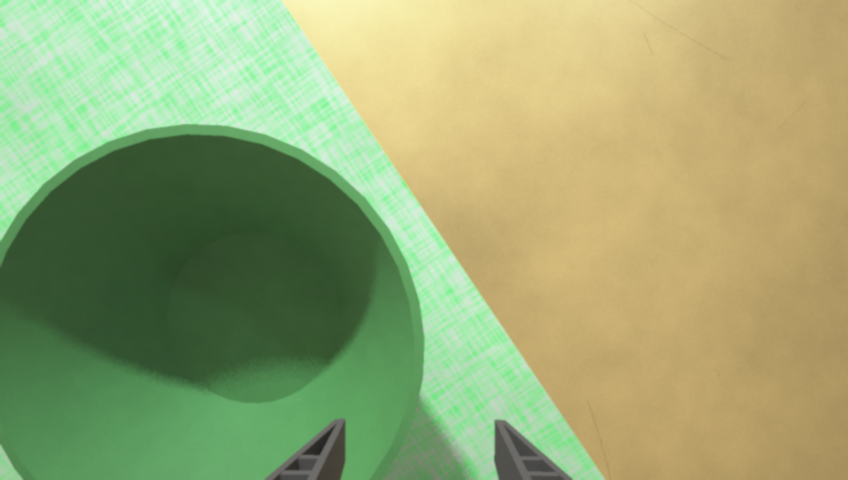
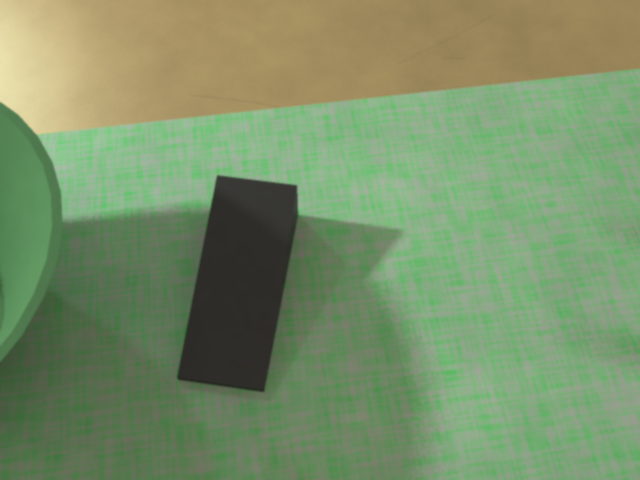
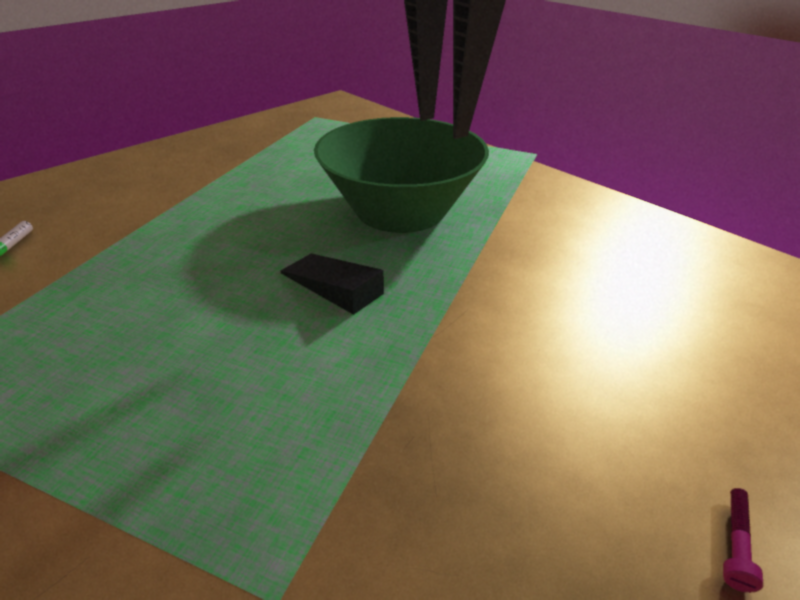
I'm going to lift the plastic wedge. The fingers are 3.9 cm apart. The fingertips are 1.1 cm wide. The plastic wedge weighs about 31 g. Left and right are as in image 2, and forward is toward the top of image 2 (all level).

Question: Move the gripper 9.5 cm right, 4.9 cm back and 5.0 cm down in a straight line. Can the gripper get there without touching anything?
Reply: Yes.
